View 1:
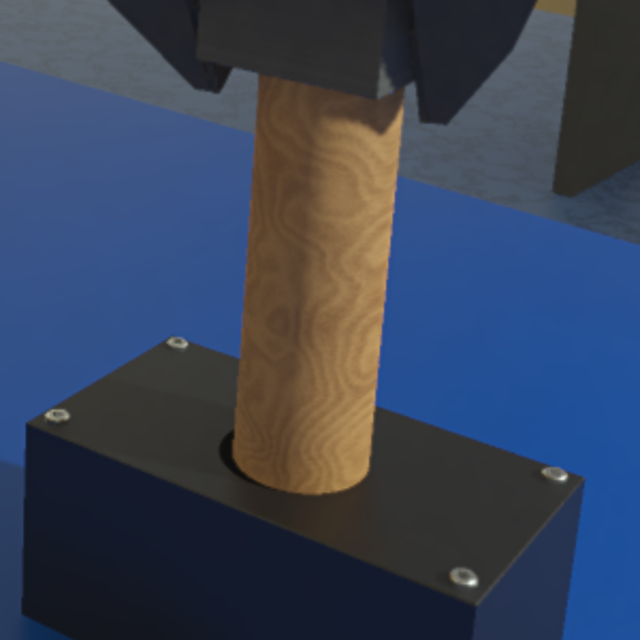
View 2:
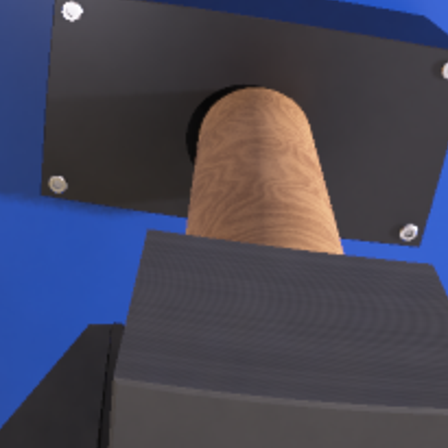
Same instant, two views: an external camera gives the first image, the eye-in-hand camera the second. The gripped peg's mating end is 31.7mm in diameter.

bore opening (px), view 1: x=289, y=454
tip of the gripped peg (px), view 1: x=300, y=457
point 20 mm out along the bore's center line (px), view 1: x=295, y=377
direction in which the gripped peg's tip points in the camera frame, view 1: [-0.04, 0.96, 0.29]
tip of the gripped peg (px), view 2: x=255, y=141
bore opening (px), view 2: x=244, y=140
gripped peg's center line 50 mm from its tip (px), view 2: x=260, y=224
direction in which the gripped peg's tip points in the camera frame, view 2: [-0.03, -0.32, 0.95]
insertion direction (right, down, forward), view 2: [-0.03, -0.32, 0.95]
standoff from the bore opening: 0.1 mm
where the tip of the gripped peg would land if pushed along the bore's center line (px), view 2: x=255, y=141
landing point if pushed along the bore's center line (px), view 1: x=300, y=457
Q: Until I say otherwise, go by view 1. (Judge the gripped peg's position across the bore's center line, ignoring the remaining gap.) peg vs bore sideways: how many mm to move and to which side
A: 2.7 mm, left
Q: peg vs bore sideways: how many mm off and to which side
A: 2.7 mm, right
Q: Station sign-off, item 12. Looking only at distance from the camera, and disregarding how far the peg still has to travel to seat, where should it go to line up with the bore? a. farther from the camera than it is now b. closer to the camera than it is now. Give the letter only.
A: a
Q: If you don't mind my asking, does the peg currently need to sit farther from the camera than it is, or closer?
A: farther
